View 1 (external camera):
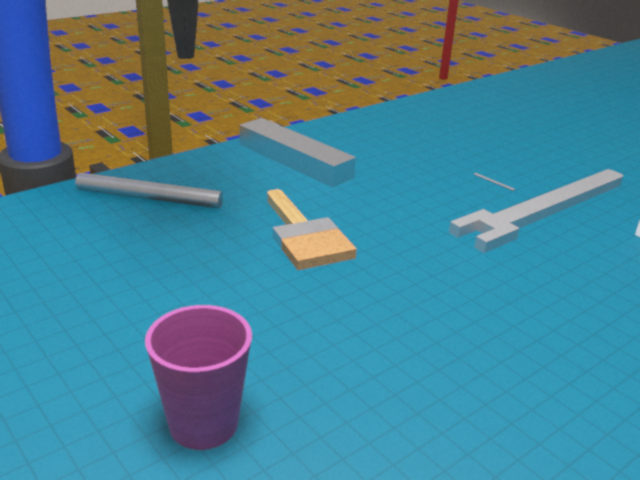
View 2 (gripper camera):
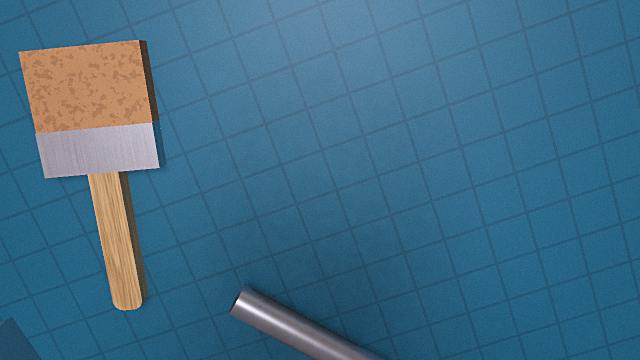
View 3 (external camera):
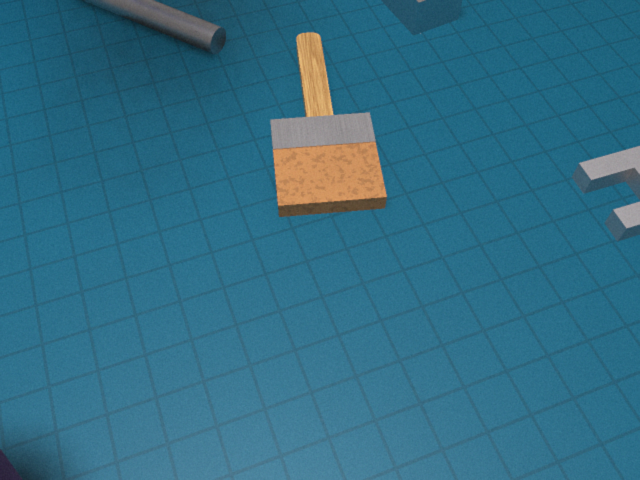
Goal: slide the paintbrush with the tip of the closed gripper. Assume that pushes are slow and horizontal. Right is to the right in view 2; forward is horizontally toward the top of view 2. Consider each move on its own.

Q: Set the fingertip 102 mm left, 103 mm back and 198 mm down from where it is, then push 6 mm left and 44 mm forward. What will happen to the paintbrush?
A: It slides along with almost no turn.

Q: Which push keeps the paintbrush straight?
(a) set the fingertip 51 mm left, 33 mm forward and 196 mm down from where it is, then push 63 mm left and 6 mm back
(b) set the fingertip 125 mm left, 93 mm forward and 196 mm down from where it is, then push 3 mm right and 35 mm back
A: (b)

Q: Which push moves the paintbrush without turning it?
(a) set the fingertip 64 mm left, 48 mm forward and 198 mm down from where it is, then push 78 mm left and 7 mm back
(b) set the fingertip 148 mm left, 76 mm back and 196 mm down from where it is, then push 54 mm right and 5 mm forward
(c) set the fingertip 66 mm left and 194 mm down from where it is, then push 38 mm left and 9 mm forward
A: (c)
